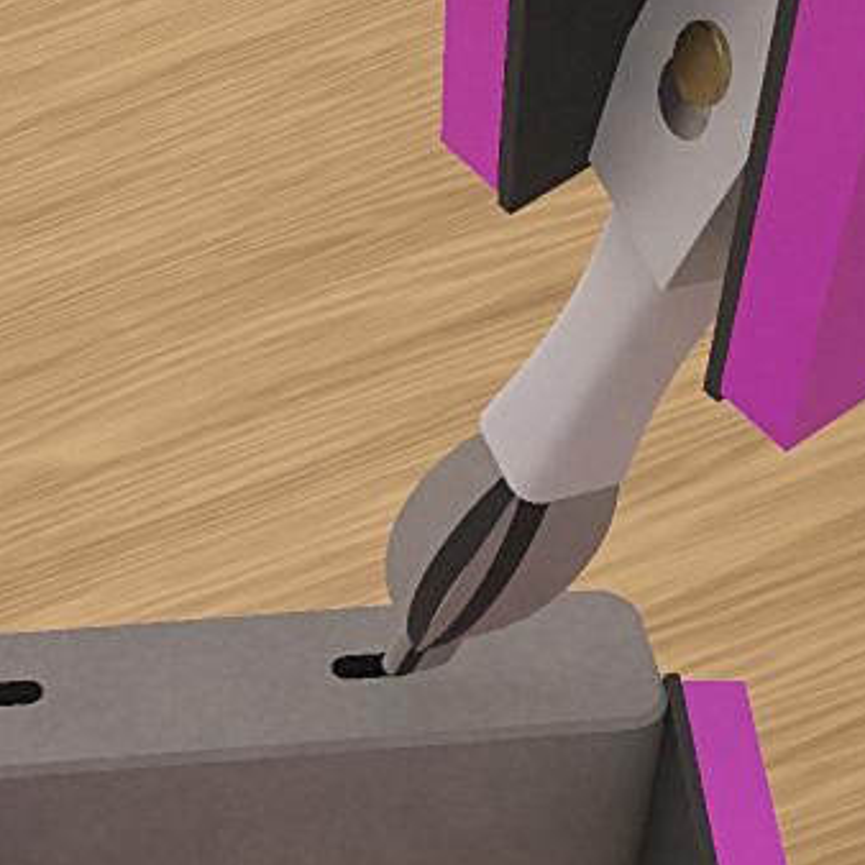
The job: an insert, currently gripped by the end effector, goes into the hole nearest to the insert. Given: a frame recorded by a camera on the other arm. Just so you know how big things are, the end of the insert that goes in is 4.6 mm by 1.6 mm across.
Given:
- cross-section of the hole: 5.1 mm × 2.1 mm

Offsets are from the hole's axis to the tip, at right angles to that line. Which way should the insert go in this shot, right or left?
It should go left.

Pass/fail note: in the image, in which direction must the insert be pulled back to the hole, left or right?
Left

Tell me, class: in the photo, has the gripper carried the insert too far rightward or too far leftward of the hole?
It has carried it too far rightward.

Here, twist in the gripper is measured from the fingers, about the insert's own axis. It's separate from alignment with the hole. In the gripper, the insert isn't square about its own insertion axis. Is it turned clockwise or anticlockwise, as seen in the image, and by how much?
clockwise, 12°

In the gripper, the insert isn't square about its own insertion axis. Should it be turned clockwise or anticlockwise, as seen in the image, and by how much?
anticlockwise, 12°

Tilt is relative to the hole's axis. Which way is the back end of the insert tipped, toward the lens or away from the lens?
Toward the lens

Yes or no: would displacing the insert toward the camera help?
No

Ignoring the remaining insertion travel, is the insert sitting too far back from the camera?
No.

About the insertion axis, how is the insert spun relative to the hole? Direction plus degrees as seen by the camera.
CCW 19°

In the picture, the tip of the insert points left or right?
left

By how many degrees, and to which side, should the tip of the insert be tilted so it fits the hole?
15° to the right

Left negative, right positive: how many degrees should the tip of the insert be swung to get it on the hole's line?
15°
